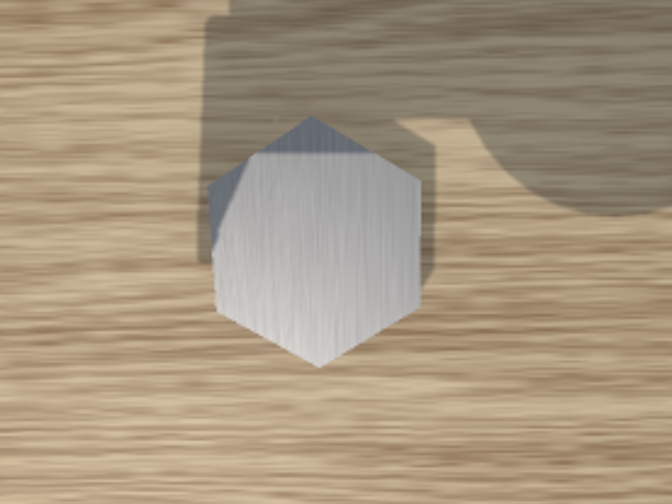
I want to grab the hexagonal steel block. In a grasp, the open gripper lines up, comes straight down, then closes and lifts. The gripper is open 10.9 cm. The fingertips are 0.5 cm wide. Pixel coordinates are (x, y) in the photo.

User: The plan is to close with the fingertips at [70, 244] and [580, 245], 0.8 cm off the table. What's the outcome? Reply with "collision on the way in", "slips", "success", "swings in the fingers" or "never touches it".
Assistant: success
